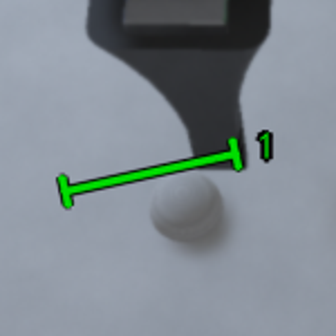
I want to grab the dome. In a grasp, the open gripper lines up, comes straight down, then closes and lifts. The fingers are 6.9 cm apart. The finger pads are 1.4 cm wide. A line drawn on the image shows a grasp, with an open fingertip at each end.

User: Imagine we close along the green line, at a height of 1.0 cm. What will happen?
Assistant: It slips out as the fingers close.
